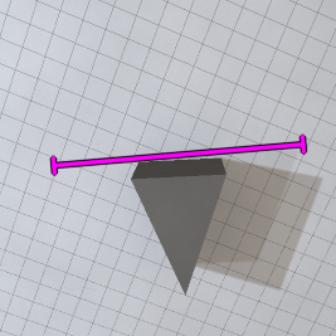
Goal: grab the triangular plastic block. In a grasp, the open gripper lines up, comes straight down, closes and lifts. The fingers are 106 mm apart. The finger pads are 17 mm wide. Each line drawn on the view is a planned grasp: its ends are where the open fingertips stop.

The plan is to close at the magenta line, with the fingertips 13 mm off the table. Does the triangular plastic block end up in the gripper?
Yes.
